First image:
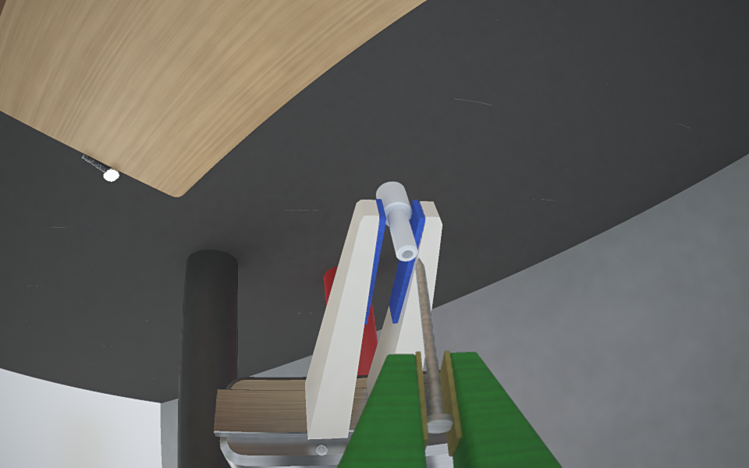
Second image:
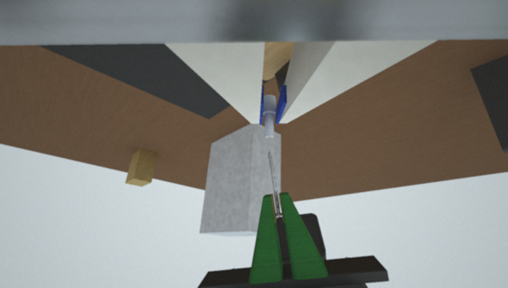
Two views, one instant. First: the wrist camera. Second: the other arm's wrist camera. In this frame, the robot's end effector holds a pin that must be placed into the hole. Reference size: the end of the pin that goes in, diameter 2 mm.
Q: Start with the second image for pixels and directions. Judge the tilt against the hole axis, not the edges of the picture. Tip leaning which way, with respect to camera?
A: Toward the camera.

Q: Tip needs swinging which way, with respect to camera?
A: Away from the camera.

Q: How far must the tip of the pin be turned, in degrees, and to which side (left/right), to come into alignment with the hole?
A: 8 degrees, right

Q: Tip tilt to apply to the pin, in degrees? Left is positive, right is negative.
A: -8°

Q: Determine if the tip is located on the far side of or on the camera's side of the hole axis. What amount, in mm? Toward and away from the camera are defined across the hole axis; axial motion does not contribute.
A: Far side, 5.5 mm
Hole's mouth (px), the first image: (407, 254)
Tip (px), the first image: (418, 258)
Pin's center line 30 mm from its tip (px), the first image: (433, 381)
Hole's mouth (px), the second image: (269, 137)
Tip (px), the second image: (269, 150)
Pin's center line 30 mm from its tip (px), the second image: (276, 201)
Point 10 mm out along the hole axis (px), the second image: (269, 154)
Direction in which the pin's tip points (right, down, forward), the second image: [-0.15, -0.99, 0.06]
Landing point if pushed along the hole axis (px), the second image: (268, 138)
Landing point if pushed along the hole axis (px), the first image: (412, 236)

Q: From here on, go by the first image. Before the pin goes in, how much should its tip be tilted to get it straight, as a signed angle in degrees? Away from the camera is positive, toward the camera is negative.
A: -7°
